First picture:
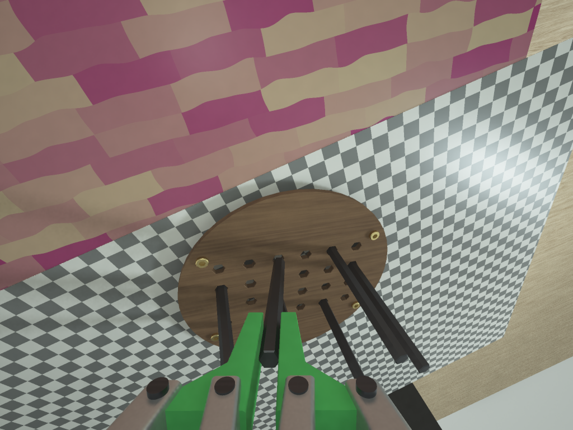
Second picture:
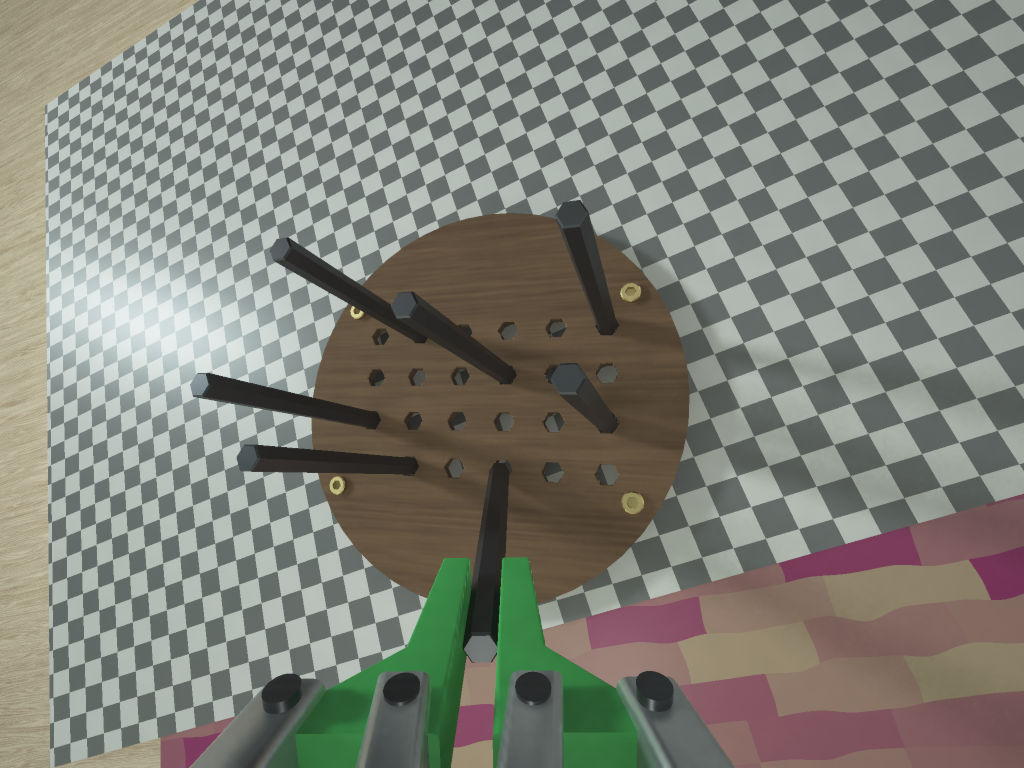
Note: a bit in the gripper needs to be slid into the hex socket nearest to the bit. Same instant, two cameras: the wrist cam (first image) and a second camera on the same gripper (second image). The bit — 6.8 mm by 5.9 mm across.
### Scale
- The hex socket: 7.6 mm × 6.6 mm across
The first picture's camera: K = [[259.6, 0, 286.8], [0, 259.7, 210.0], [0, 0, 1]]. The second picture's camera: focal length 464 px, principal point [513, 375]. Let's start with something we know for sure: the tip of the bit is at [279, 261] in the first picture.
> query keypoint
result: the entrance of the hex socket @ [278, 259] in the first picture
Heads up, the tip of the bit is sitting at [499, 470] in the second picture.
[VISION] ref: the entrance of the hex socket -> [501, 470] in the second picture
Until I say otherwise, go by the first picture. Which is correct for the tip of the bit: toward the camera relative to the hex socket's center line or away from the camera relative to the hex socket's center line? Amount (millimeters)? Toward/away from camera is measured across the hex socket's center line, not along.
0.3 mm toward
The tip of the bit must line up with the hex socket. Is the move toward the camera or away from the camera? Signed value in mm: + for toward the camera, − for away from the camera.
-0.3
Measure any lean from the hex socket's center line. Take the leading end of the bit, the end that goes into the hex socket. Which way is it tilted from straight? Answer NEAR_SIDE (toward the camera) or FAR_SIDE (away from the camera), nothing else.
FAR_SIDE
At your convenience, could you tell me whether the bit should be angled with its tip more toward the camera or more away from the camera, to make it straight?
Toward
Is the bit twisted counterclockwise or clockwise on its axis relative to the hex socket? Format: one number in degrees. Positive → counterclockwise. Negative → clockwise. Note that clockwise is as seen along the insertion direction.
0.0
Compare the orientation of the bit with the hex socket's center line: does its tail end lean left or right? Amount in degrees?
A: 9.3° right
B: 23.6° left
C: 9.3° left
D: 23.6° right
C
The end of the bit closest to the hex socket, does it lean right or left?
It leans right.
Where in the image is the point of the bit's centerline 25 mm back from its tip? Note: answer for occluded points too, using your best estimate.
[277, 279]
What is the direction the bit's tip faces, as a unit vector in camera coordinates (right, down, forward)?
[0.01, -0.17, 0.98]
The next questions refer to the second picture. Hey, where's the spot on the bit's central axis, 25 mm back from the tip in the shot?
[495, 503]
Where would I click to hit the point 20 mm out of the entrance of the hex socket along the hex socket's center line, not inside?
[481, 468]
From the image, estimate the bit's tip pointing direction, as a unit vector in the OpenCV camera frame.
[0.01, -0.17, 0.98]
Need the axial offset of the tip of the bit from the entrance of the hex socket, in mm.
2.5
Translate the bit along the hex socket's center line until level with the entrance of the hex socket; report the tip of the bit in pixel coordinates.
[501, 471]
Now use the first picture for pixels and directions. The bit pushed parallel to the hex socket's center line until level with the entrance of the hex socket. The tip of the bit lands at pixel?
[278, 259]
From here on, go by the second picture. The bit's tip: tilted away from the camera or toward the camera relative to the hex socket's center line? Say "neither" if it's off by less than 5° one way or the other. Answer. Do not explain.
away
